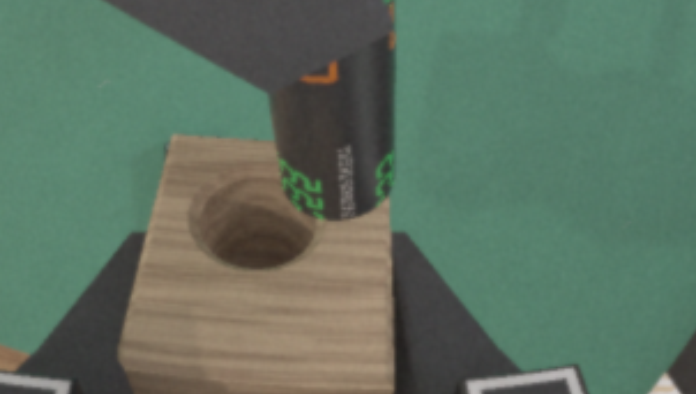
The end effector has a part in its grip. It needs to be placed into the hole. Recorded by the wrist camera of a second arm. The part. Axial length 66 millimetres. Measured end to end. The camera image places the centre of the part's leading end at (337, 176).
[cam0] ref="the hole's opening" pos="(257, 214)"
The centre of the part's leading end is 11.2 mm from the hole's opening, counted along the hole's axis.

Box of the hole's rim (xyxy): [198, 171, 317, 262]
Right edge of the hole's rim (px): (317, 216)
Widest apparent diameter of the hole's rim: 119 px
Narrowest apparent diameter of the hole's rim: 91 px
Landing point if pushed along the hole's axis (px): (334, 218)
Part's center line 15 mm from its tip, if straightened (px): (343, 109)

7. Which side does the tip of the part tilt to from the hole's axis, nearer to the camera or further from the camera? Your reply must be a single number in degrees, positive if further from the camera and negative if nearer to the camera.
+2

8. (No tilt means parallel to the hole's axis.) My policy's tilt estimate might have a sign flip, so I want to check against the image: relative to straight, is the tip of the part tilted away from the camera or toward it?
The tip is tilted away from the camera.

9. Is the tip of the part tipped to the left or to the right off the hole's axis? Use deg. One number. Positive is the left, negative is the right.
-6
